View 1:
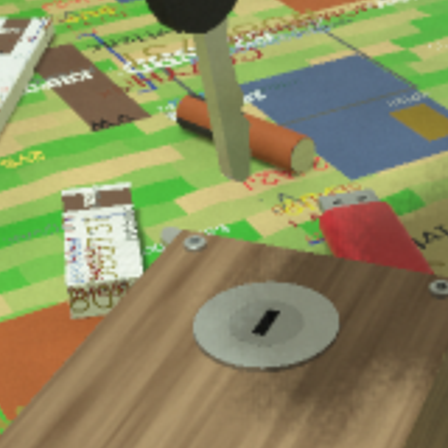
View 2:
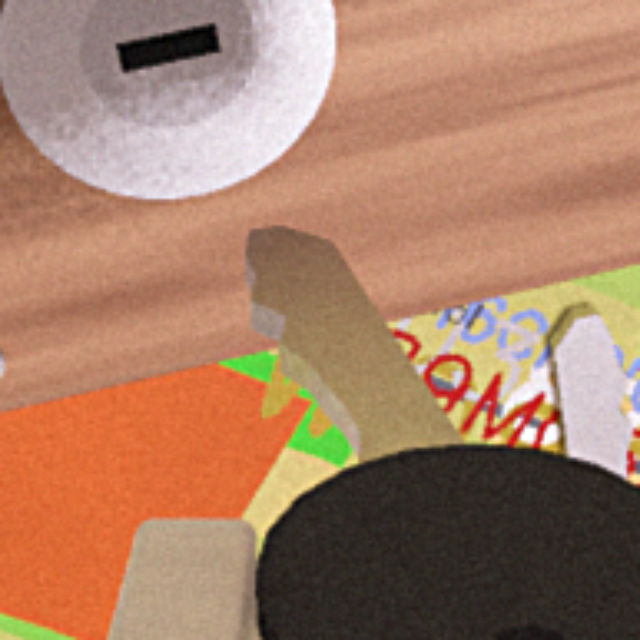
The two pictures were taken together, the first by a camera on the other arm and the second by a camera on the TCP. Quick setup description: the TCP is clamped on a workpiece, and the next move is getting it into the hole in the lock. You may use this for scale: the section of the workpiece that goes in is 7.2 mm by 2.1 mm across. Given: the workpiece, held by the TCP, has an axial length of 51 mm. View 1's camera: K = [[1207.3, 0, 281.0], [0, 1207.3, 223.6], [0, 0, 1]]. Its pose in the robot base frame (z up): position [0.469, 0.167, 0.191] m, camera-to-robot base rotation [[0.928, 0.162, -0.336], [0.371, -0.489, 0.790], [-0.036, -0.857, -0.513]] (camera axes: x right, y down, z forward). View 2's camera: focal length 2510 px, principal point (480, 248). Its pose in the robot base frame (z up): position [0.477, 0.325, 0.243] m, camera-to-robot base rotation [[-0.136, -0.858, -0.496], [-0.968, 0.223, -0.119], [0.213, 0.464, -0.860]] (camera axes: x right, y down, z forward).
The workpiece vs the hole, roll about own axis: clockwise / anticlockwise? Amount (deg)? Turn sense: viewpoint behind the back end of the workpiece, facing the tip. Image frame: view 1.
9 deg clockwise
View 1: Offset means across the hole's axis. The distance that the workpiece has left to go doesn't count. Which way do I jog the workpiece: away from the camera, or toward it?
away
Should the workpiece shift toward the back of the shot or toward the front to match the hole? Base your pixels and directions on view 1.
Toward the back
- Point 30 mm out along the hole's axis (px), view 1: (258, 169)
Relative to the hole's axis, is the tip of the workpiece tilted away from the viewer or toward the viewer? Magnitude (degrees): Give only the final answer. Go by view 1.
6 deg away
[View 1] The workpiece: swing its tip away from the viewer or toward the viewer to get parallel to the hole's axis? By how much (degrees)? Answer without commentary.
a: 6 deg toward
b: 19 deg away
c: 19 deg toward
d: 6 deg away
a
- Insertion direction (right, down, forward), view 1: [0.04, 0.86, 0.51]
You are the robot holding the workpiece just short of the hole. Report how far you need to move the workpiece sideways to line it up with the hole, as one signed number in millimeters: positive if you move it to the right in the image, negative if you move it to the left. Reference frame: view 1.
+2.7 mm
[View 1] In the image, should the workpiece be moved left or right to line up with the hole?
Right
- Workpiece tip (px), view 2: (265, 241)
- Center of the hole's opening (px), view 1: (266, 322)
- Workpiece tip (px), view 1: (241, 177)
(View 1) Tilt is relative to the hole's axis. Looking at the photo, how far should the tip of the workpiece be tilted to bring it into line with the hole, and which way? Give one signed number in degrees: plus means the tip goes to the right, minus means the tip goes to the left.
-6°
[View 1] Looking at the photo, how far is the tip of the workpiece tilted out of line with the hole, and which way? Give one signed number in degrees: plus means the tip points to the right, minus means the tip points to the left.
6°
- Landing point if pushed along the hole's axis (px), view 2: (210, 60)
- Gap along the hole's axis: 29.7 mm
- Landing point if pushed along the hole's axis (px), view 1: (250, 329)
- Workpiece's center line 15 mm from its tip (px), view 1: (226, 97)
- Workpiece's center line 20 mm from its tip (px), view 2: (362, 400)
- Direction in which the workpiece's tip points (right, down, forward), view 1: [0.14, 0.79, 0.60]
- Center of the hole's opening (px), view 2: (168, 47)
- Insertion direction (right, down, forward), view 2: [-0.21, -0.46, 0.86]
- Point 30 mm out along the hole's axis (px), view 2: (217, 231)
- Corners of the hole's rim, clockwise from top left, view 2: (115, 43), (215, 22), (221, 51), (122, 73)
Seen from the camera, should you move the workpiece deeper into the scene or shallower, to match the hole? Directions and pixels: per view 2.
Shallower
